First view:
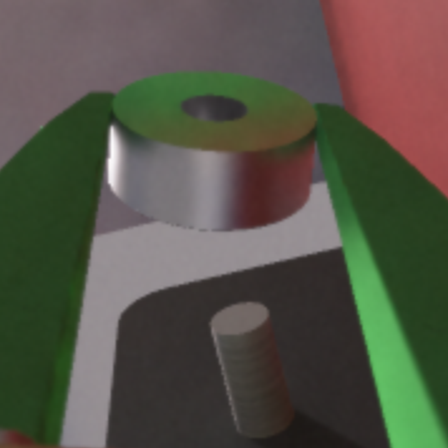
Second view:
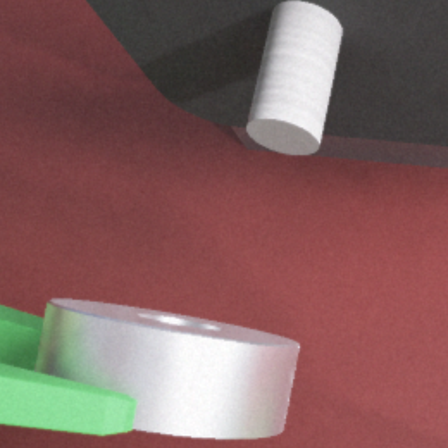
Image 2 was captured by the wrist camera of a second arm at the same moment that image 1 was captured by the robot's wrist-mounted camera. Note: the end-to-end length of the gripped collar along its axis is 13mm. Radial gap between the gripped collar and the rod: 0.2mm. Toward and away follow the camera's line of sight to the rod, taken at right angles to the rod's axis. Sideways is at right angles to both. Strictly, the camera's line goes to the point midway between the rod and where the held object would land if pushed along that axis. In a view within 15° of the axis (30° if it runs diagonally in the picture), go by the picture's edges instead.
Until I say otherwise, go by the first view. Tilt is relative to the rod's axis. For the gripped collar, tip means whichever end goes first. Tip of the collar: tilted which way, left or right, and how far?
16° to the left
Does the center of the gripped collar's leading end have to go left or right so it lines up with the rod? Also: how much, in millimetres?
Left, 0.8 mm
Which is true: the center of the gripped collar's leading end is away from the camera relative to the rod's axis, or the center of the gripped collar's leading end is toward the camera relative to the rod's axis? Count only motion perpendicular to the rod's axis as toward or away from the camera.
Toward
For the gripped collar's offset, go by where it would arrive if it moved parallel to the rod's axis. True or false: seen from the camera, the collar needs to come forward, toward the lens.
False
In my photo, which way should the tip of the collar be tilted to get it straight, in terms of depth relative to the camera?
Toward the camera
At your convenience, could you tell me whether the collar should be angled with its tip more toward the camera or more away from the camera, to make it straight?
Toward
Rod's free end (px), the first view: (239, 318)
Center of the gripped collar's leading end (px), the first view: (209, 181)
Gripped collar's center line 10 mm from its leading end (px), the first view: (213, 123)
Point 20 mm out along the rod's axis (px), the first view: (212, 211)
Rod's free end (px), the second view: (283, 137)
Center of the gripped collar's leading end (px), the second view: (180, 322)
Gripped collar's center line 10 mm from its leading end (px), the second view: (167, 392)
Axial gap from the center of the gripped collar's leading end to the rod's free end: 28.8 mm
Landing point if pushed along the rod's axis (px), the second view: (224, 136)
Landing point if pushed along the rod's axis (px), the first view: (250, 344)
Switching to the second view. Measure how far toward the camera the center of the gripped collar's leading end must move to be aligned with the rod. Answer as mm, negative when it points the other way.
5.1
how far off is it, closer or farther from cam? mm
farther, 5.1 mm
